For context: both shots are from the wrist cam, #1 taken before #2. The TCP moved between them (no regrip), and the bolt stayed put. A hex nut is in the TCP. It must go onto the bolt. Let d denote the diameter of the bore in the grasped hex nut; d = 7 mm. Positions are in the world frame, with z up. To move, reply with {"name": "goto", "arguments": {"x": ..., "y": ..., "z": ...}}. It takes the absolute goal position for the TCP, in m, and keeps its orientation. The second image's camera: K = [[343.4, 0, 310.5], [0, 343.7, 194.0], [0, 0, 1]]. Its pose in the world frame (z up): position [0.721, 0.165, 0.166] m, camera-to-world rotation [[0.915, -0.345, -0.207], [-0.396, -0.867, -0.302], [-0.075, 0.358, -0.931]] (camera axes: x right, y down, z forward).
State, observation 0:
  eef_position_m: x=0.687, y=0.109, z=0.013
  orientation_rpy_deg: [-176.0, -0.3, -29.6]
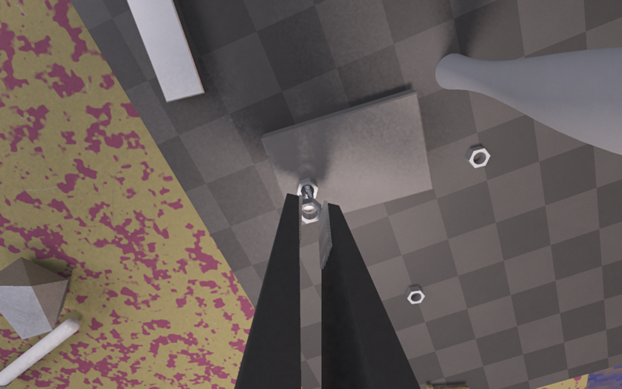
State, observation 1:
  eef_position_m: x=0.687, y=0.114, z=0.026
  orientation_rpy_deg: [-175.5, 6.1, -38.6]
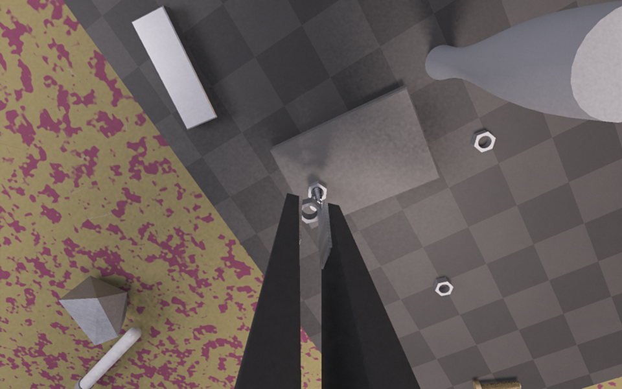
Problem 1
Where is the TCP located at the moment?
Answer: x=0.687, y=0.114, z=0.026
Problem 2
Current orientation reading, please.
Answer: [-175.5, 6.1, -38.6]
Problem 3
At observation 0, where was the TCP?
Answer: x=0.687, y=0.109, z=0.013
